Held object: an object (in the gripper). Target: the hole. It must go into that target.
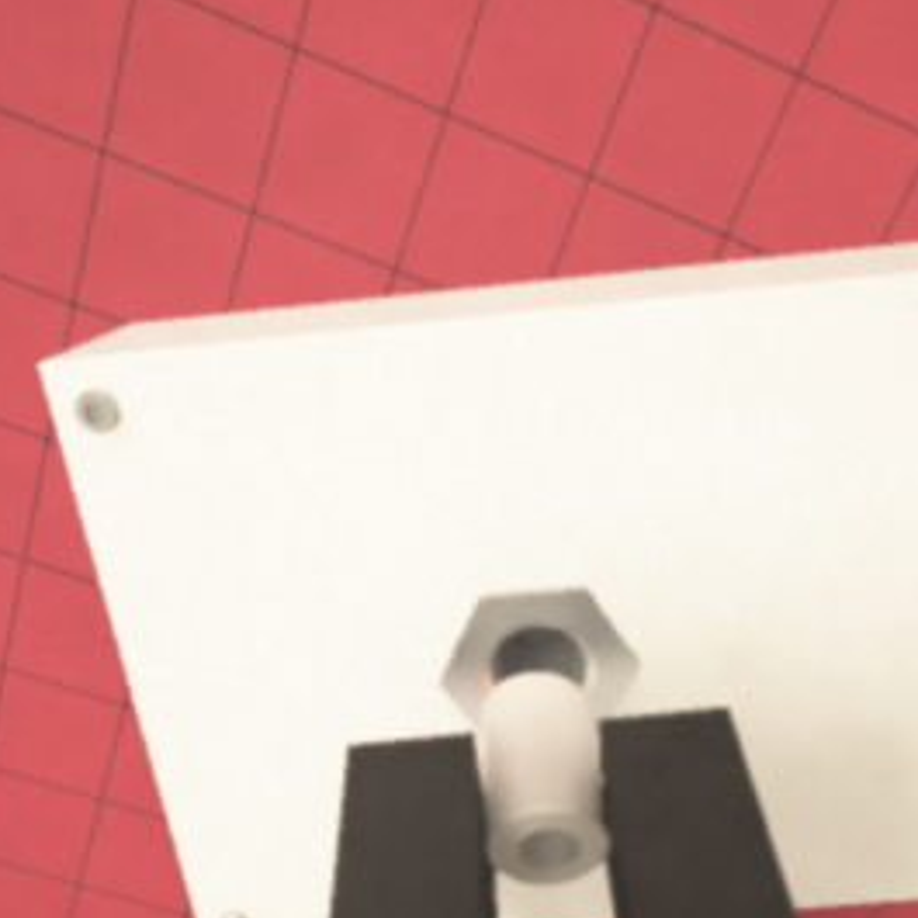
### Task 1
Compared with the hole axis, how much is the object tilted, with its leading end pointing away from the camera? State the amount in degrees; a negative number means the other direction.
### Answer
-14
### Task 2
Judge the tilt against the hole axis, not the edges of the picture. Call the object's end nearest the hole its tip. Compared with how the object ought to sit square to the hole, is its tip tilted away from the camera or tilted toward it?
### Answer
Toward it
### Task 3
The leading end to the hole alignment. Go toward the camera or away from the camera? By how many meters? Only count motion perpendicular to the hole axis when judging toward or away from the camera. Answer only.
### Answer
away, 0.0023 m
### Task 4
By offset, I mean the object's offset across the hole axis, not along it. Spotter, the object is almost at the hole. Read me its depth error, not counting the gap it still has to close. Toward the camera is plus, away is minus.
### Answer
+2.3 mm
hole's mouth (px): (539, 674)
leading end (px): (534, 713)
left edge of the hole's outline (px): (491, 680)
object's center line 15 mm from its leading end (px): (545, 816)
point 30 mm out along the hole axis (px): (558, 814)
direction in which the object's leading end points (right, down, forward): [-0.03, -0.64, 0.76]
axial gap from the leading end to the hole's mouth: 0.0137 m
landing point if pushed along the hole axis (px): (528, 658)
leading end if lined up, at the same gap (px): (546, 729)
